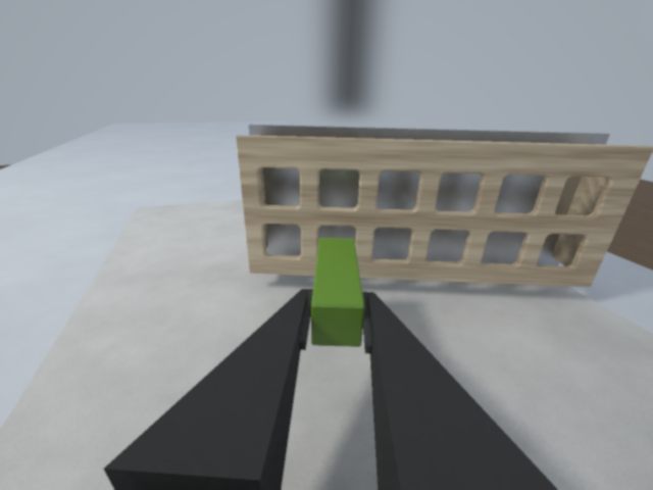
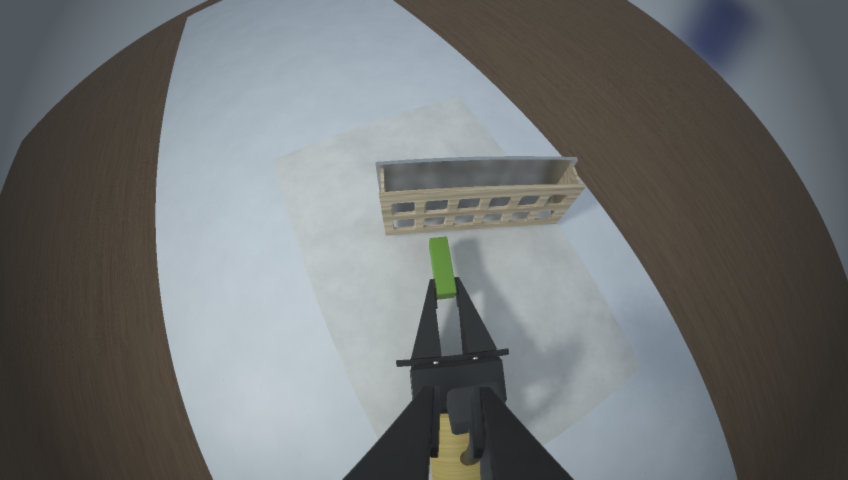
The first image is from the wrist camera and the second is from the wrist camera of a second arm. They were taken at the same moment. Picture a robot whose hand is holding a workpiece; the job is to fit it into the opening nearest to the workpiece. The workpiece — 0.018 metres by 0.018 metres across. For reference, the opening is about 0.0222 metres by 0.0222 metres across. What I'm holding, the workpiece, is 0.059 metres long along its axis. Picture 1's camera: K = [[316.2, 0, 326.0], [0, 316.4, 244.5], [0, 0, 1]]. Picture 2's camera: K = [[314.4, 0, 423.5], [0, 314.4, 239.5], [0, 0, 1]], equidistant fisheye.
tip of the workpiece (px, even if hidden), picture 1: (336,253)
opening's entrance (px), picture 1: (336,243)
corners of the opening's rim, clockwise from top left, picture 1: (318,225), (356,227), (354,261), (318,259)
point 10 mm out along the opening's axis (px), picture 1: (336,251)
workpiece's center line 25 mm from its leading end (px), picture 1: (336,277)
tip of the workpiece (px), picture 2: (437,241)
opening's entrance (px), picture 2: (434,222)
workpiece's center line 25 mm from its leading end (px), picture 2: (441,263)
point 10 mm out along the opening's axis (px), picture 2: (435,231)
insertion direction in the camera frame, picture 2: [-0.10, -0.90, 0.42]
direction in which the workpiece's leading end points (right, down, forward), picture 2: [-0.12, -0.88, 0.45]
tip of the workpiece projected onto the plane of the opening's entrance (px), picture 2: (434,220)
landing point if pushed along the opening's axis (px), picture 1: (337,234)
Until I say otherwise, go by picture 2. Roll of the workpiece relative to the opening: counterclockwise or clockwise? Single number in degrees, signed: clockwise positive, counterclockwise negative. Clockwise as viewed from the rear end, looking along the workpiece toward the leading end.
0
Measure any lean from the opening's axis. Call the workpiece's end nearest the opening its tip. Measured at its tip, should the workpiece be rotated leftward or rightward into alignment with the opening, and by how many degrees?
Rightward, 2°
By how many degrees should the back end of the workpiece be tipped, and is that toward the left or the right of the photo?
2°, toward the left.
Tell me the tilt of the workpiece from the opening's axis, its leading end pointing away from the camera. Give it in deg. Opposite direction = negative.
2
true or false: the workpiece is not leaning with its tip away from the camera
false
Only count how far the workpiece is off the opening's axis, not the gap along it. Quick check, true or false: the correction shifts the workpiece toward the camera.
False
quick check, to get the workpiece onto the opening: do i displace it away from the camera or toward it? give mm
away from the camera, 6.2 mm
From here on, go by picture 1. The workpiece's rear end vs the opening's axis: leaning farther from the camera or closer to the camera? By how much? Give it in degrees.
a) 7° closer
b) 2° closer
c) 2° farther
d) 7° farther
b
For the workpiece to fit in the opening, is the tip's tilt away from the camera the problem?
Yes
